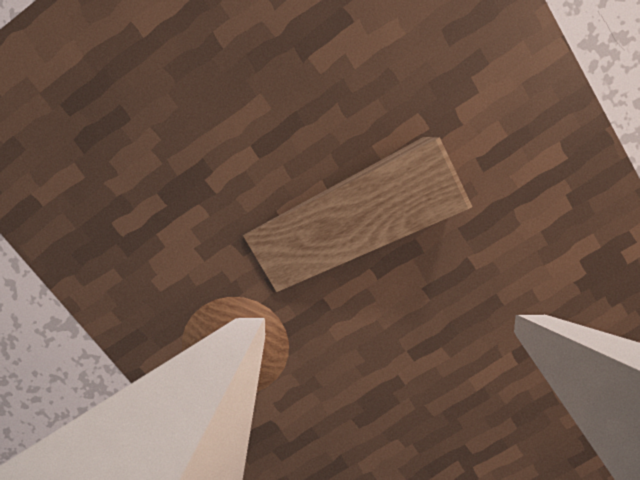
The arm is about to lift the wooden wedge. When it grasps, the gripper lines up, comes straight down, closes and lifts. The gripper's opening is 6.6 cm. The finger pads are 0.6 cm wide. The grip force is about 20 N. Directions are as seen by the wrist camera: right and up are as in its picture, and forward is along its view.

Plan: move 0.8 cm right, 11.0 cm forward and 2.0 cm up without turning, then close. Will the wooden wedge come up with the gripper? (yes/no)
no

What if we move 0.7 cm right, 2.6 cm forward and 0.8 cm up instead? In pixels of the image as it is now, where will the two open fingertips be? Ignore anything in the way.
(296, 284) and (502, 282)

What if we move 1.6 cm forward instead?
(271, 316) and (492, 313)
